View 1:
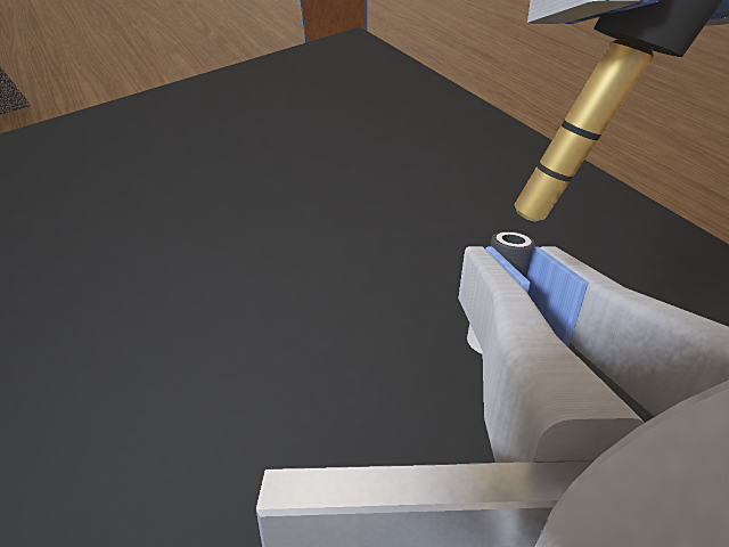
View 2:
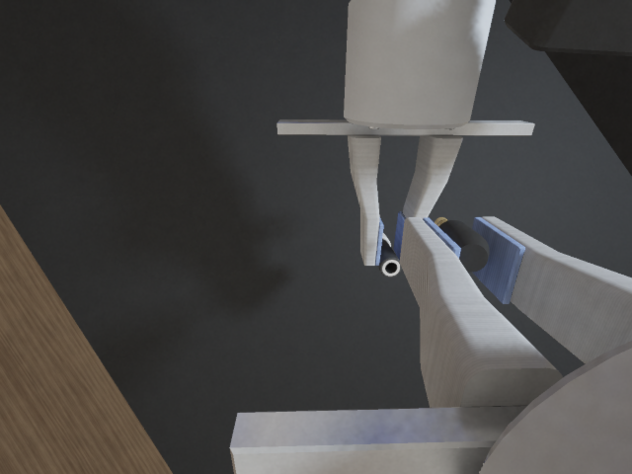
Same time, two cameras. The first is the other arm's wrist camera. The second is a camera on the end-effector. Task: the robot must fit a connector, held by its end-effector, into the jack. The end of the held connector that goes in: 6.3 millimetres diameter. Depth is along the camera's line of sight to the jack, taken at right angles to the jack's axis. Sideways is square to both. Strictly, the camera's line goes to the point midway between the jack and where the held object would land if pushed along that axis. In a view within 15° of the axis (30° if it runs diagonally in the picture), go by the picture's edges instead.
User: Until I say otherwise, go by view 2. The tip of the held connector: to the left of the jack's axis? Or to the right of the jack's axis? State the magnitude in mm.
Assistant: 15.4 mm right

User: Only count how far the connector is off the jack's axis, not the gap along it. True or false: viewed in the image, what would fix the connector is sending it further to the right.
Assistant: False

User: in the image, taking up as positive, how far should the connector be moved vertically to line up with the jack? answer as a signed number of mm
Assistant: -33.1 mm

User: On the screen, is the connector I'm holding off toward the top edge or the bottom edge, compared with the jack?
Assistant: top

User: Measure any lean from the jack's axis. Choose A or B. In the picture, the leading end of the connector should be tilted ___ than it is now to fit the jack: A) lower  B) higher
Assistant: B

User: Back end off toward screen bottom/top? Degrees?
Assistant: Toward screen top, 7.7°

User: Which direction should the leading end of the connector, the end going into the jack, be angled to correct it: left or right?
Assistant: left
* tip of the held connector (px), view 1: (527, 215)
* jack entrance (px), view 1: (513, 239)
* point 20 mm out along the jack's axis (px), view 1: (529, 174)
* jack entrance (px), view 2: (391, 268)
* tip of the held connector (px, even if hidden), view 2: (441, 223)
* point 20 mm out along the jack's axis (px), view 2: (401, 285)
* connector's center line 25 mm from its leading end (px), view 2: (450, 234)
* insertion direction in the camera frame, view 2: [-0.03, -0.34, 0.94]
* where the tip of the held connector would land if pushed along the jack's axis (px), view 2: (424, 211)
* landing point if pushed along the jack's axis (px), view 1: (504, 303)

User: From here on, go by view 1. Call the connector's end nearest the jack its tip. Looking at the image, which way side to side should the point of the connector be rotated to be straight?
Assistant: Right
